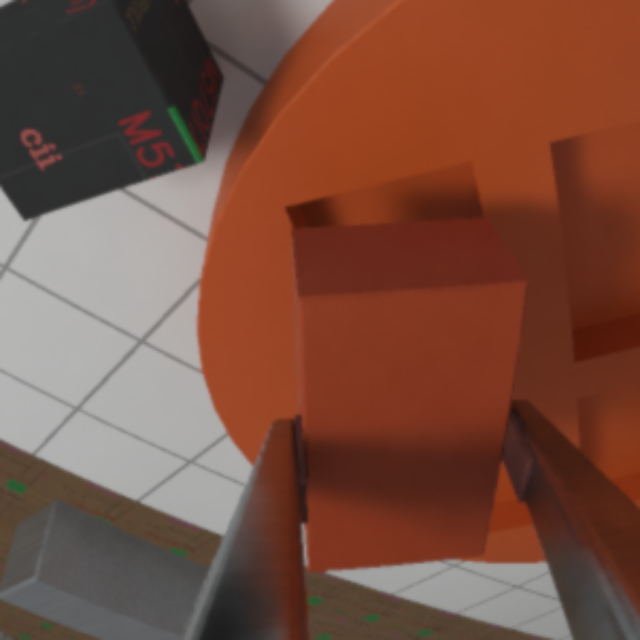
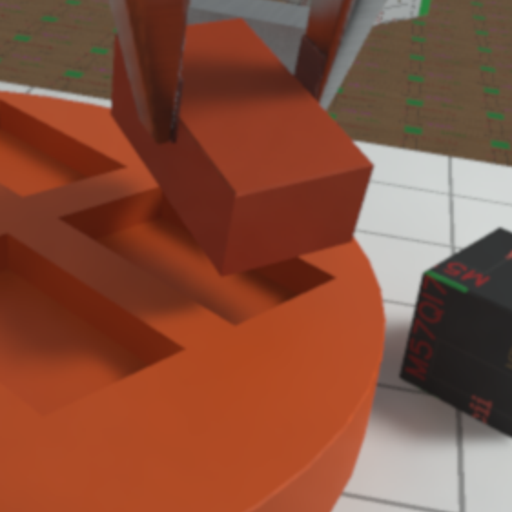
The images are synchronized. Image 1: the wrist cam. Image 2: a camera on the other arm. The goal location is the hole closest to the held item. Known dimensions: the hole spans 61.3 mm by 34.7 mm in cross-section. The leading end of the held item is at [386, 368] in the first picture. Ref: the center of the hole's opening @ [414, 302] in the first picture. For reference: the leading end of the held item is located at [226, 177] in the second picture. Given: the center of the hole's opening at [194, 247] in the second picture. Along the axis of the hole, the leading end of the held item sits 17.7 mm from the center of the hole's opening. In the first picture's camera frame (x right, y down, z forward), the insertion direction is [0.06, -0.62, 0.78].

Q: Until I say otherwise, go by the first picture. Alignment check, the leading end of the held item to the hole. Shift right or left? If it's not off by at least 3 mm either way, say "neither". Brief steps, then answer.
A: Leading end at [386, 368], hole at [414, 302]
Gap along the axis ≈ 17.7 mm
Pushed straight in, it lands at [381, 301]
Its miss has a component of 32.1 px left
Scale that way ≈ 4.94 px/mm
Offset = 32.1 / 4.94 = 6.5 mm
Answer: right

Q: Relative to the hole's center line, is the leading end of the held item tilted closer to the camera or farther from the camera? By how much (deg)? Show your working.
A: If it were straight, the held item would be seen about 50° from end-on
It's seen about 37° from end-on
Its rear end leans 50 - 37 = 13° closer to the camera, so its leading end points farther from the camera
Answer: farther, 13°

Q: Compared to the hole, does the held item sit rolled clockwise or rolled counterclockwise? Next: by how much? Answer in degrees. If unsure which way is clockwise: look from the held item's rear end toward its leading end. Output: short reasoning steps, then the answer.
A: Across its leading end, its midline runs from [299, 374] to [470, 361]
Matched to the hole, that would run from [304, 393] to [469, 341]
So it's rolled about 16° clockwise
Answer: clockwise, 16°

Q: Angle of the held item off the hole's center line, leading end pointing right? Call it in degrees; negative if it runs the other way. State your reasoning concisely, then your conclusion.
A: Leading end at [386, 368]
20 mm back along its center line: [404, 438]
If it were straight, that would be at [391, 458]
The difference has a component of 14.2 px right
At about 6.03 px/mm, that's 14.2 / 6.03 = 2.4 mm
Its rear end leans asin(2.4 / 20) = 7° that way, so its leading end points left
Answer: -7

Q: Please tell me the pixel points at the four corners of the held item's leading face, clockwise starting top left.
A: [294, 230], [483, 219], [456, 473], [304, 486]

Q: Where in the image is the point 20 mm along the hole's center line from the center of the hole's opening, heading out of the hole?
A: [422, 378]

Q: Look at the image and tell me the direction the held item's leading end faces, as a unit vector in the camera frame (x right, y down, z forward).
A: [-0.02, -0.42, 0.91]

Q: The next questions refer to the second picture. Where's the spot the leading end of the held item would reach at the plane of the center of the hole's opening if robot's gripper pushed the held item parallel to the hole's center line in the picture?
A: [219, 243]
